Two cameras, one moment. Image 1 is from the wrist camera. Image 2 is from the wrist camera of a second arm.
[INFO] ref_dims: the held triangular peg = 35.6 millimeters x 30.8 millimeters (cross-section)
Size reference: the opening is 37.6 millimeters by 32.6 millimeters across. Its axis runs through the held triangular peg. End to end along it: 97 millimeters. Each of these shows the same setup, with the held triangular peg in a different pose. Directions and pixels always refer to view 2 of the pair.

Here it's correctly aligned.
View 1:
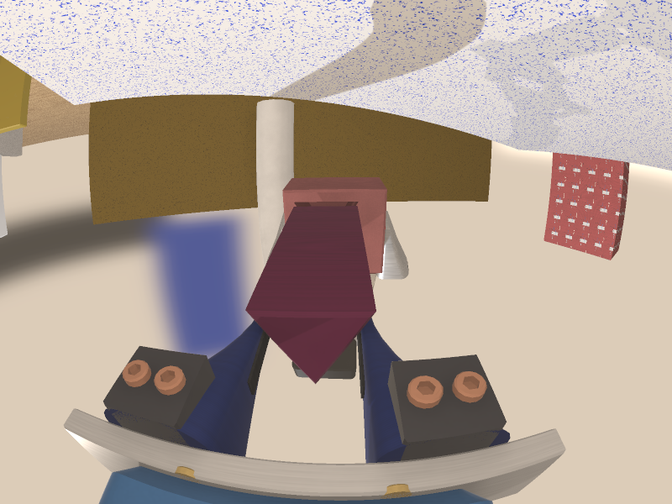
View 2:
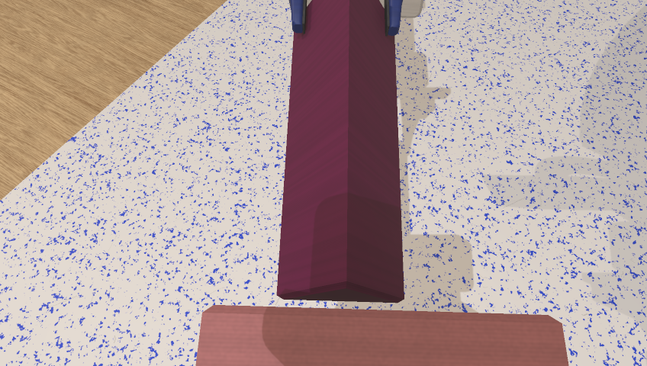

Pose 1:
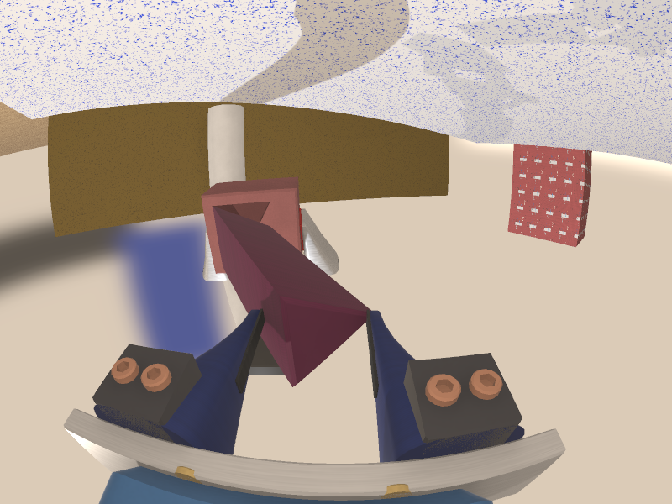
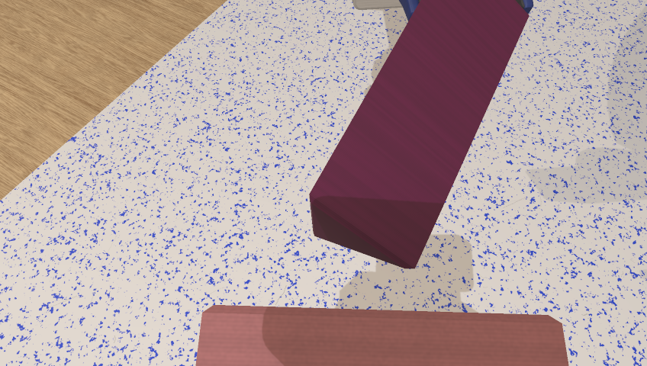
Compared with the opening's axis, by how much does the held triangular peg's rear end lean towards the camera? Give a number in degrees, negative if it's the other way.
-1

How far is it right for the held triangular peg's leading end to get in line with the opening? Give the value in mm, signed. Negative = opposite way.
0.0

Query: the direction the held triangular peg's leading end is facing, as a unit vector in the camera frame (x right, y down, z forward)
[-0.47, 0.82, -0.32]

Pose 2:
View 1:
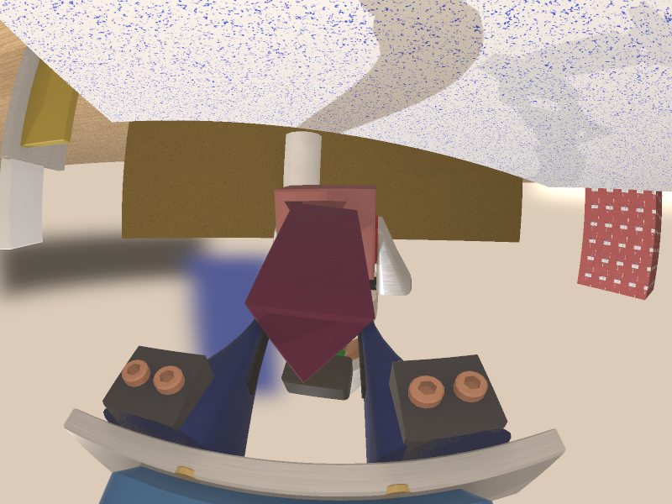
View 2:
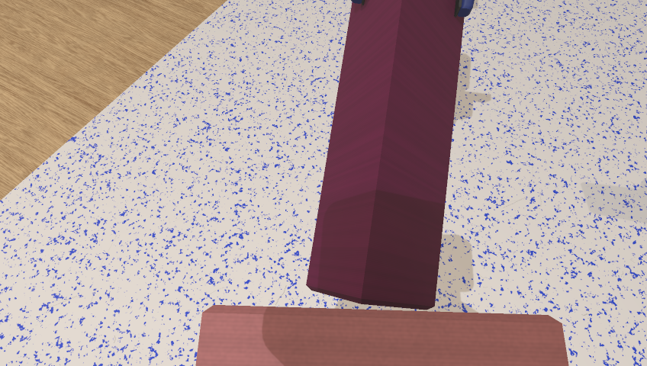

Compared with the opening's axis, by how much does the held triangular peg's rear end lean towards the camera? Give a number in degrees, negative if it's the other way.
8

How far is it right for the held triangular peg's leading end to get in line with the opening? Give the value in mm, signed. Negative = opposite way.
-6.0

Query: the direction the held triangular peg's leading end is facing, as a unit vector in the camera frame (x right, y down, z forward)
[-0.16, 0.97, -0.20]

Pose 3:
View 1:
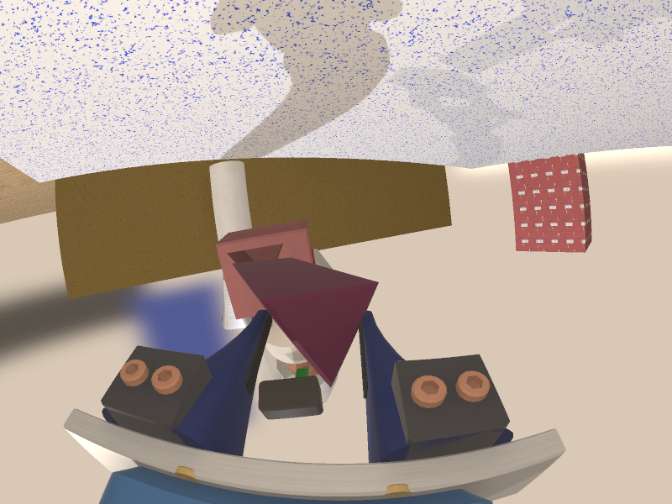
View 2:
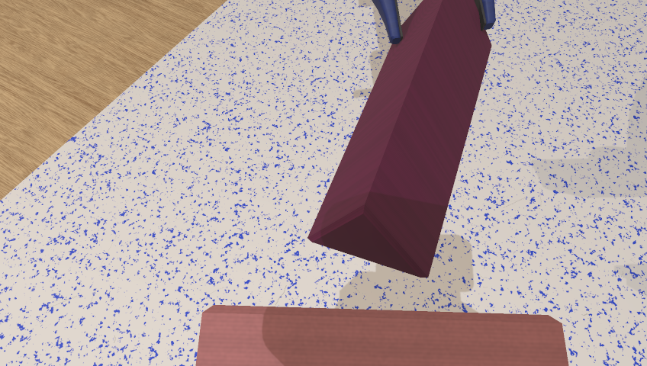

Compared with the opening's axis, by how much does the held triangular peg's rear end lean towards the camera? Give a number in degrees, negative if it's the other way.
-10

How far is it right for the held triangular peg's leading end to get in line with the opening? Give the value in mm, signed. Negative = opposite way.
-5.5

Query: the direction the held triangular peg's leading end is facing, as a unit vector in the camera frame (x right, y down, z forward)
[-0.36, 0.81, -0.46]
